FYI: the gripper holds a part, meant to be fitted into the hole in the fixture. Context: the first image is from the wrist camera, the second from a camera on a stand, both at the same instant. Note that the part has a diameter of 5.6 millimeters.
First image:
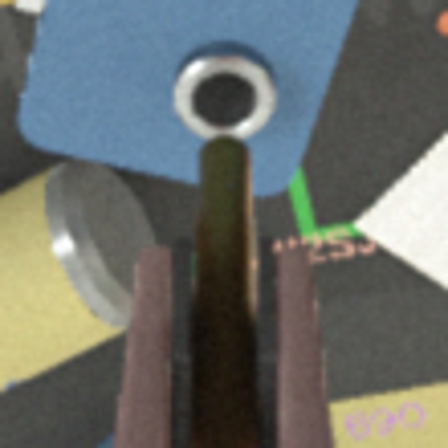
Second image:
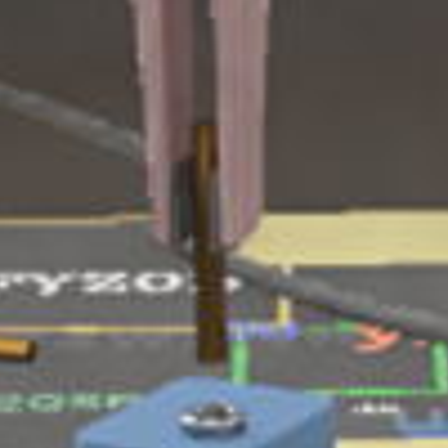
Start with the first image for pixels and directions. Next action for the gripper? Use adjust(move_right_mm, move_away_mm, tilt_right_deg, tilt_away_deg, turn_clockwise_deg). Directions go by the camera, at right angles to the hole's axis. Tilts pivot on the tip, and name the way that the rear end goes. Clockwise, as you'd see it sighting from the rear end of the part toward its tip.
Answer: adjust(0.0, 0.0, 0, 0, 0)
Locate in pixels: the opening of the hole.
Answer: x=224, y=101
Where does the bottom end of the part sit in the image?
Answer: x=224, y=156
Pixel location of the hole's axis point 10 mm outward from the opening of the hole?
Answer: x=224, y=159
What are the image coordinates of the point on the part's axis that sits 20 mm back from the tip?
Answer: x=224, y=295
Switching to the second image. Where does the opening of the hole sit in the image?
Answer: x=213, y=412
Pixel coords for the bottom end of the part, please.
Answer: x=212, y=360
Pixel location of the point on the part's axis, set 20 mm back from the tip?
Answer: x=209, y=249
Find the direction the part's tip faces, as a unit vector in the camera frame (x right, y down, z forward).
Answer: [0.02, 0.96, 0.27]
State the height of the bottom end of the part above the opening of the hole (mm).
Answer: 9.5
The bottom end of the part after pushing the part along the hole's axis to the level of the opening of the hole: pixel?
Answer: x=213, y=412
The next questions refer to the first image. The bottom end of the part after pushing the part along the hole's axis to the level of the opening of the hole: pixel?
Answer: x=224, y=101
